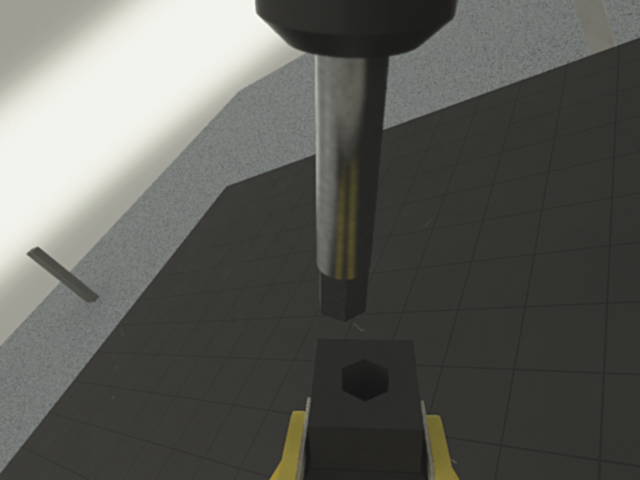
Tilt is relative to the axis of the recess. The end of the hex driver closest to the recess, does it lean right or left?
It leans left.

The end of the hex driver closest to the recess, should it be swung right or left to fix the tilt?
It should be swung right.

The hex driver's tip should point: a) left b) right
b

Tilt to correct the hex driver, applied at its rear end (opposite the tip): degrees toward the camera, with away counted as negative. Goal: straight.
-5°

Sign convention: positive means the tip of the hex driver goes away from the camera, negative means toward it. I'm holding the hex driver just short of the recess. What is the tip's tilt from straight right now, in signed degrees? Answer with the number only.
5

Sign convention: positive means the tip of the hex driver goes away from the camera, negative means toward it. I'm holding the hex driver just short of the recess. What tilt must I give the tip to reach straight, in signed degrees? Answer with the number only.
-5

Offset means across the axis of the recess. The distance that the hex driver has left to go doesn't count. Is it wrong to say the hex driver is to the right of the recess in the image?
Yes

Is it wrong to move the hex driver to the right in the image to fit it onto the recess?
No

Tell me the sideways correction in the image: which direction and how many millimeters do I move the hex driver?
Right, 3.7 mm

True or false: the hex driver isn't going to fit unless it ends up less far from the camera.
True

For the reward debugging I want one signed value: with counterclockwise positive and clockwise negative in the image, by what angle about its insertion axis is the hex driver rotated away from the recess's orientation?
9°
